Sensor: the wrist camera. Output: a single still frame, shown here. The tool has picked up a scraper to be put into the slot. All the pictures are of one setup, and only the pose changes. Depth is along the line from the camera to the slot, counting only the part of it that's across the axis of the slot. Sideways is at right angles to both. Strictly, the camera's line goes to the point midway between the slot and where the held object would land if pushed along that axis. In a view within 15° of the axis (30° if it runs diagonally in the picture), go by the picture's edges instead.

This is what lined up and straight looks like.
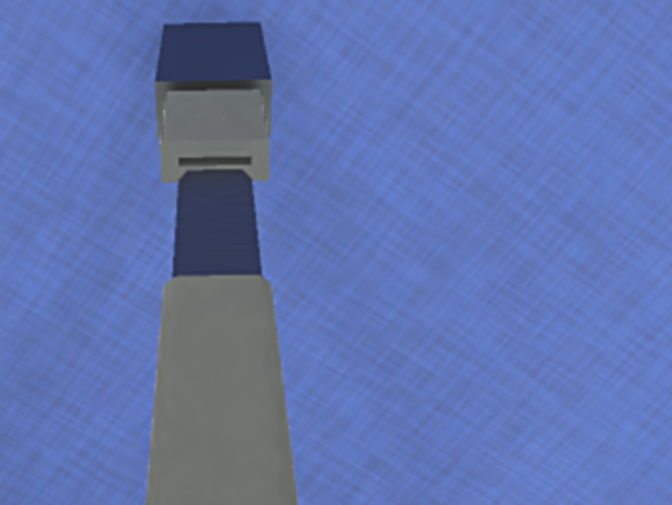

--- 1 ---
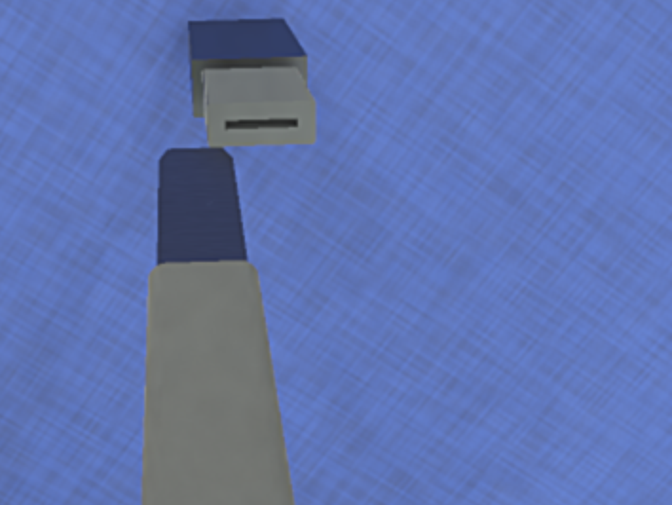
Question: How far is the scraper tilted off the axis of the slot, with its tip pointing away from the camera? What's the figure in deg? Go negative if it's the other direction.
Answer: -7

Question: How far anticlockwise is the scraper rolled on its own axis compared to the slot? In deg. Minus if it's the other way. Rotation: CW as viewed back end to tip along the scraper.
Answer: 0

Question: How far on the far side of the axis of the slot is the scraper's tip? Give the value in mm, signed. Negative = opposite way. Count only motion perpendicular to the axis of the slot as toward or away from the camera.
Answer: 0.3
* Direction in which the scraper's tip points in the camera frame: [-0.03, -0.41, 0.91]

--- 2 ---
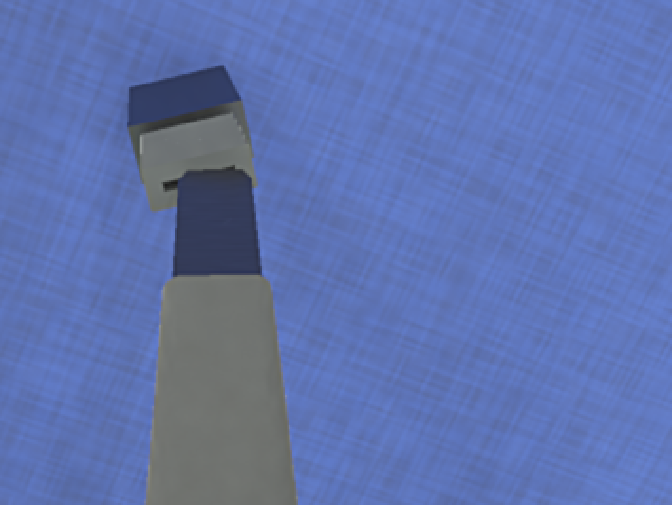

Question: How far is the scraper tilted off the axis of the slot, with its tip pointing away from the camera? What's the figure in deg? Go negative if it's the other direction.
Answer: -7

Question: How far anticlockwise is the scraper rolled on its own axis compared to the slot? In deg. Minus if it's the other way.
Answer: -11

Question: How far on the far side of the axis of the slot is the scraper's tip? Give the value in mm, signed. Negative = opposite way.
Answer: -1.5
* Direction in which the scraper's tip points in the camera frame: [0.01, -0.37, 0.93]

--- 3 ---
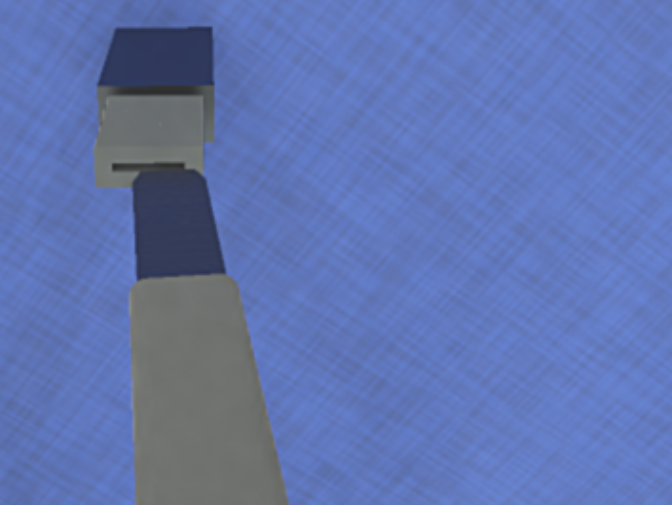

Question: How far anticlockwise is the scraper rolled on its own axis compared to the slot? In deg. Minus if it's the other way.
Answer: 1

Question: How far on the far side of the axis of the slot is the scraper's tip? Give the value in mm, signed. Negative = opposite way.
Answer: -1.9
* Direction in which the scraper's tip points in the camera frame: [-0.08, -0.37, 0.93]

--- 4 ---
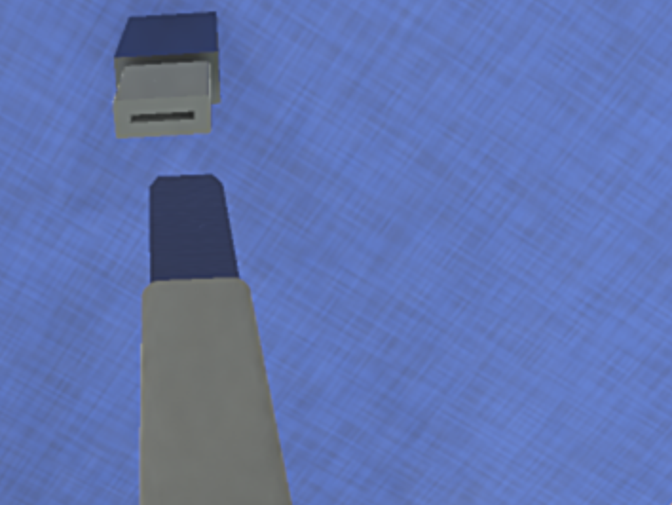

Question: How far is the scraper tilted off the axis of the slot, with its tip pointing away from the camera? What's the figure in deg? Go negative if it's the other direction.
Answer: -2

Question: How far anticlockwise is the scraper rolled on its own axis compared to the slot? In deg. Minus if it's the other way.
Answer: -2

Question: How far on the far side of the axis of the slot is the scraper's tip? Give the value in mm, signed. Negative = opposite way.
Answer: 1.8
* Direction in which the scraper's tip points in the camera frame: [-0.05, -0.36, 0.93]

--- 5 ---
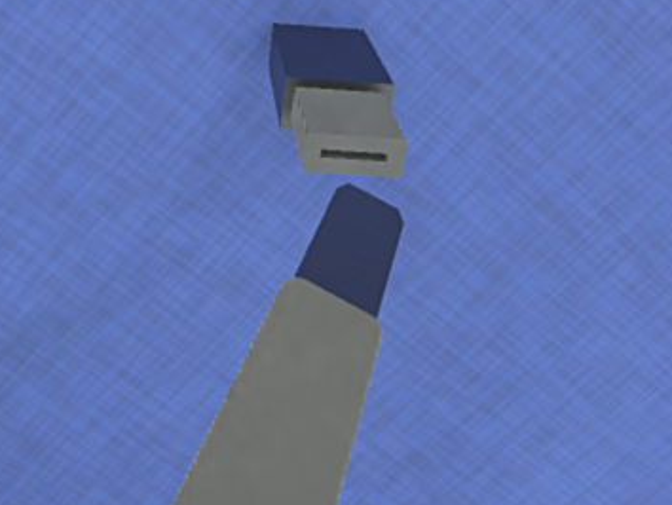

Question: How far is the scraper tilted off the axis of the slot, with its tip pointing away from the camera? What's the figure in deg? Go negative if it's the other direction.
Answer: 8

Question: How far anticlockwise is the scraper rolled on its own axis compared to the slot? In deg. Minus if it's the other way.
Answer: -19

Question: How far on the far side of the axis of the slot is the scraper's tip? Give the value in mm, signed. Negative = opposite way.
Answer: -2.0
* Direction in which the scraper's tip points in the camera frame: [0.30, -0.32, 0.90]

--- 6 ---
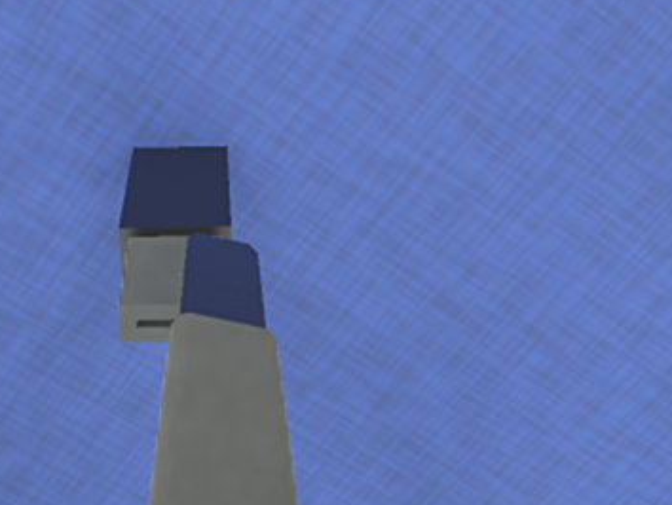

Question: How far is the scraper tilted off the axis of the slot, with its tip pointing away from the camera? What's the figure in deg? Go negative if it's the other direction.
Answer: 8

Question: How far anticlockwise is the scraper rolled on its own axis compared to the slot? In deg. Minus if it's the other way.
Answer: -13

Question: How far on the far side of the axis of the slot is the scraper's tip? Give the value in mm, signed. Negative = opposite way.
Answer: -27.9
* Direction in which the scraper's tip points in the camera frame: [0.02, -0.24, 0.97]

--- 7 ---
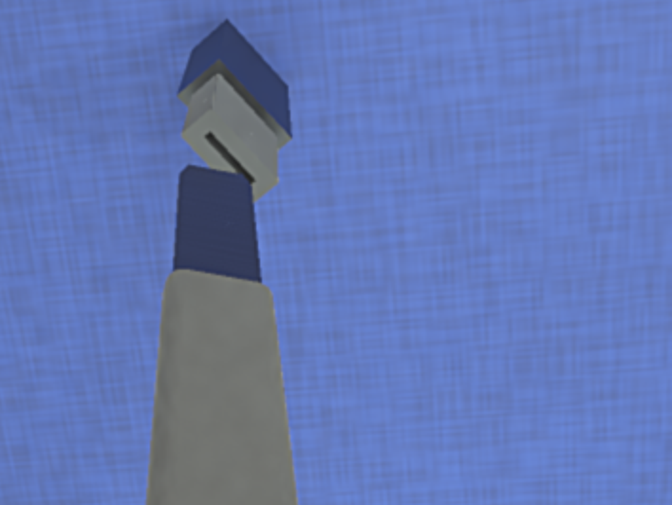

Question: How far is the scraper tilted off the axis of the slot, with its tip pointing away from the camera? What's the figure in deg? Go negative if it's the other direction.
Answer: -3

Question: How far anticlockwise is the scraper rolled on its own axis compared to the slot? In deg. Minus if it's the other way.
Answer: 36

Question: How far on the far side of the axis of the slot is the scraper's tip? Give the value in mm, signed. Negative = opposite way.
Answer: -4.0
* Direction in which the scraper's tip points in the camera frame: [0.01, -0.37, 0.93]
